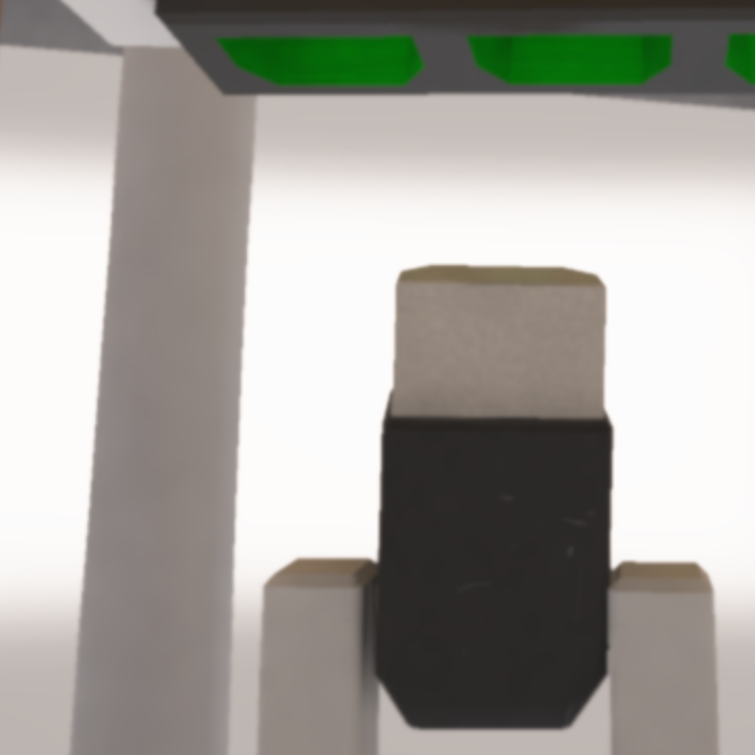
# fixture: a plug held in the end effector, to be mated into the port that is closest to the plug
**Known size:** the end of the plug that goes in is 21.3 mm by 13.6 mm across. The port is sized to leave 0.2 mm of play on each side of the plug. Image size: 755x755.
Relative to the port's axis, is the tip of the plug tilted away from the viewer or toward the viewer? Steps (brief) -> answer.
If it were straight, the plug would be seen about 76° from end-on
It's seen about 98° from end-on
Its tail end leans 98 - 76 = 22° away from the viewer, so its tip points toward the viewer
Answer: Toward
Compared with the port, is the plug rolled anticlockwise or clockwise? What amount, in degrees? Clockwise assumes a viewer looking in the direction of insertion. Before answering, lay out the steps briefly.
Across its tip, its midline runs from (398, 271) to (600, 275)
Matched to the port, that would run from (400, 268) to (601, 277)
So it's rolled about 9° clockwise
Answer: Clockwise, 9°
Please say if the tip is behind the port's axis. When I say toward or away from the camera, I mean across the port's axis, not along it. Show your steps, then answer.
Tip at (499, 273), port at (572, 61)
Gap along the axis ≈ 23.4 mm
Pushed straight in, it lands at (508, 68)
Its miss has a component of 9.9 px away from the viewer
Scale that way ≈ 3.53 px/mm
Offset = 9.9 / 3.53 = 2.8 mm
Answer: Yes
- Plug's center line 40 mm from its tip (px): (489, 653)
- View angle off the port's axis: 67°
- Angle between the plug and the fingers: 11°
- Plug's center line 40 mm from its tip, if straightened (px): (482, 694)
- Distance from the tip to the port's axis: 7.6 mm
